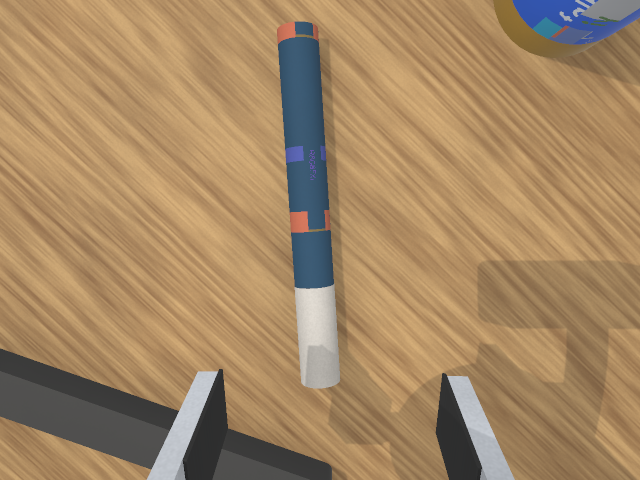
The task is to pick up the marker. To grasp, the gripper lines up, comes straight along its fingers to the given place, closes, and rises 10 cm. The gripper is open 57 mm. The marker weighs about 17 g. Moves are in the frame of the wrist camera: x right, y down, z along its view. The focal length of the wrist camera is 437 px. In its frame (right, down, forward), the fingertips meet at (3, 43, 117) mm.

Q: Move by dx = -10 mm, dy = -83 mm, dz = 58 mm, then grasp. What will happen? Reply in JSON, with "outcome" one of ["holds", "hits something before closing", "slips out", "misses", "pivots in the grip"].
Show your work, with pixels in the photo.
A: Open fingertips: (231, 141) and (373, 142)
Their height above the table: 6 mm
Way in: clear.
The fingers overlap it by 13 mm from their tips.
Width at the pads: 17 mm
Once gripped, the pads press on it head-on.
Weight: about 17 g
Center of mass: (309, 211)
The pads can hold that.
Answer: {"outcome": "holds"}

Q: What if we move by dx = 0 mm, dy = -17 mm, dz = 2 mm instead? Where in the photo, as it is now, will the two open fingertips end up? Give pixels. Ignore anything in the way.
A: (227, 336) and (436, 339)

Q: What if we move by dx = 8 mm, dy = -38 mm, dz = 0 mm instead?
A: (253, 257) and (466, 260)

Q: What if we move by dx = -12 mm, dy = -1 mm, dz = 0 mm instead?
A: (182, 395) and (394, 400)

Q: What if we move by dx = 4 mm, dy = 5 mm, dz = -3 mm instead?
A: (237, 421) and (455, 426)

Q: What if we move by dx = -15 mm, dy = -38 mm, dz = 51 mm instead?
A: (214, 253) and (362, 255)
